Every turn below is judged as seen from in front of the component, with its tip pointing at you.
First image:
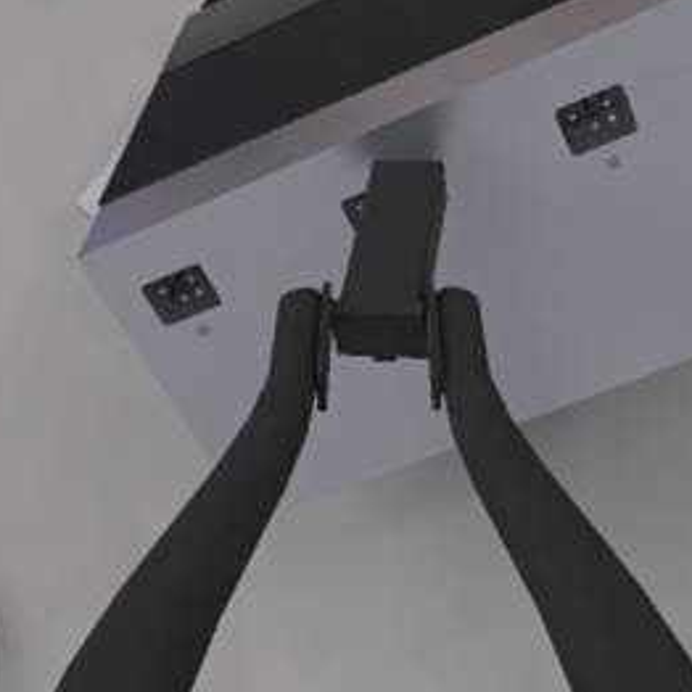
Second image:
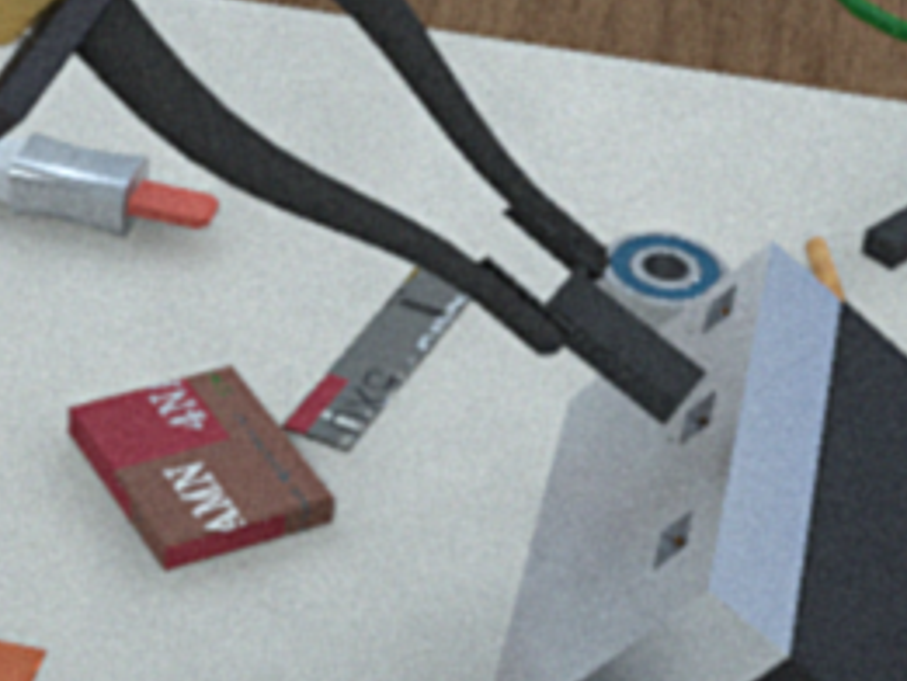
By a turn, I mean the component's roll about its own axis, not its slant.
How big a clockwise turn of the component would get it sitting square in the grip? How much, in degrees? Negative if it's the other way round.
-6.4
